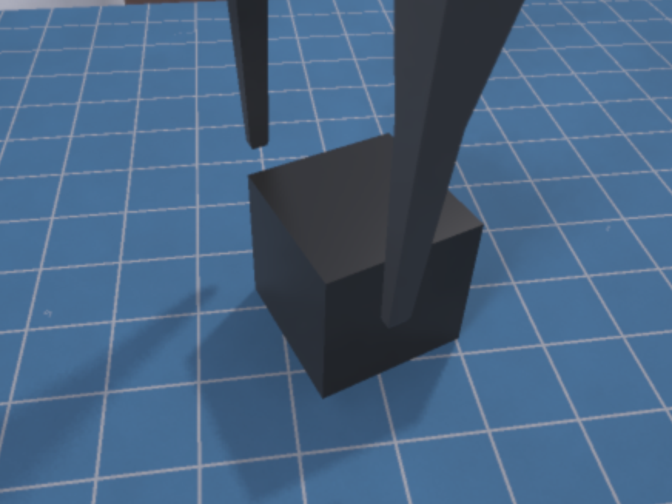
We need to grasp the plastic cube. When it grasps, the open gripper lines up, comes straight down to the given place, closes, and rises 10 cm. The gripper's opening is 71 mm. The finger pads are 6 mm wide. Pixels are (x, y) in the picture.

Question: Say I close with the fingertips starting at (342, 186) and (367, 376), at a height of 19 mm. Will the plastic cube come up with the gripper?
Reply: Yes
